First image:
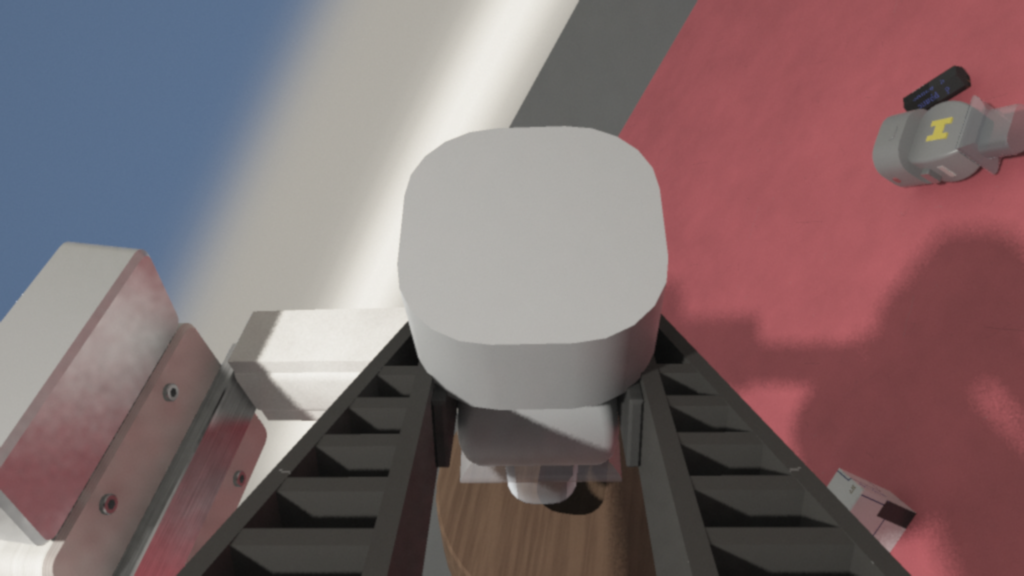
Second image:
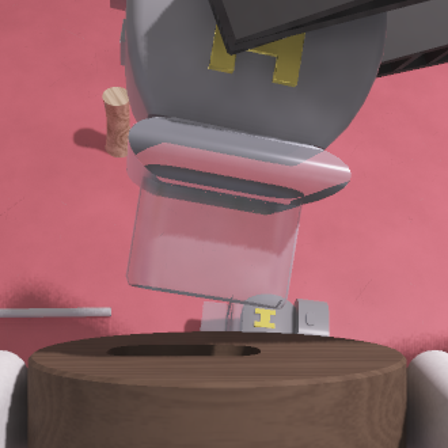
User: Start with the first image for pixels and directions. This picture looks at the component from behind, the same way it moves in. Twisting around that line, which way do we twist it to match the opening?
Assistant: Clockwise.
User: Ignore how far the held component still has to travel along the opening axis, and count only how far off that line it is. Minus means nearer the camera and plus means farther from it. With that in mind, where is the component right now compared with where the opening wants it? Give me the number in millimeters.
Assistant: -3.0 mm
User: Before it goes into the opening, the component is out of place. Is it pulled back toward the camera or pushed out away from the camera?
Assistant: Pulled back
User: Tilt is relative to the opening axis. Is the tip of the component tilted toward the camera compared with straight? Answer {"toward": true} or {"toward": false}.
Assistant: {"toward": false}
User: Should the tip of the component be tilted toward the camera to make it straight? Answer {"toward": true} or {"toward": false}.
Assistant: {"toward": true}
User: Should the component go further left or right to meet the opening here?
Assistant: right
